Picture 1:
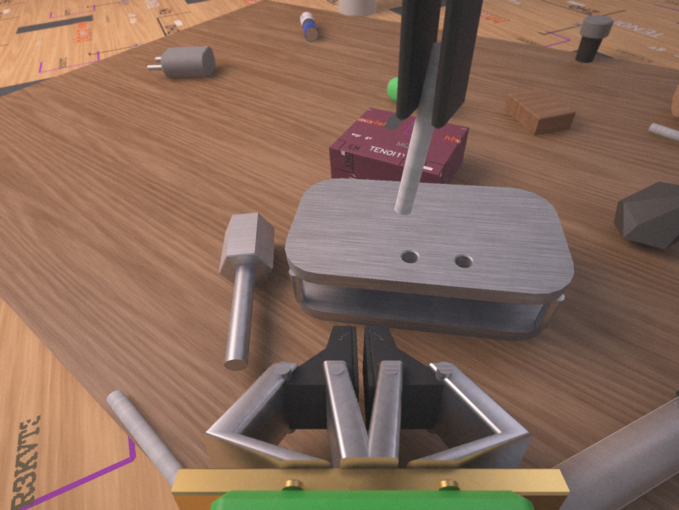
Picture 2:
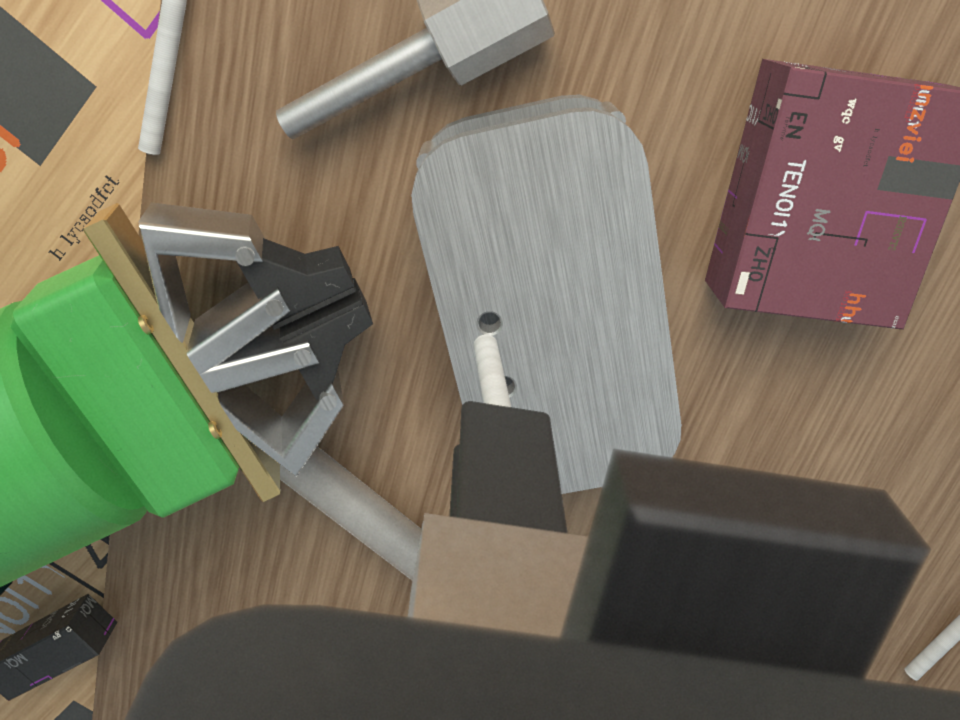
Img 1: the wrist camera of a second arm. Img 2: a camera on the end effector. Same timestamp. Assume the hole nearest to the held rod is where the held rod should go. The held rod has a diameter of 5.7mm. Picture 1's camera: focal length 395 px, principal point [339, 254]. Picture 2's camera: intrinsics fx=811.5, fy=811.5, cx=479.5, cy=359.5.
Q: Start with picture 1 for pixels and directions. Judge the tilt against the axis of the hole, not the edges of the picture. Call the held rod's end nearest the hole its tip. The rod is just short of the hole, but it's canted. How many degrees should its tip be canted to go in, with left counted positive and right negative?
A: -8°
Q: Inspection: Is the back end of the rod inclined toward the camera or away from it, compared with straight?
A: The back end is inclined 4° away from the camera.
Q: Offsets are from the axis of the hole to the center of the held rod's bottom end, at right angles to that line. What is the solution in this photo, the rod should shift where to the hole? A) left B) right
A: B
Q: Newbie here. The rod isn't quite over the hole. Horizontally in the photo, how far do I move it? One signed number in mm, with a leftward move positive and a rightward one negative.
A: -4.1 mm
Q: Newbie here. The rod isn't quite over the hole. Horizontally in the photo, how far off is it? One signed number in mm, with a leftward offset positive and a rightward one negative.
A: +4.1 mm
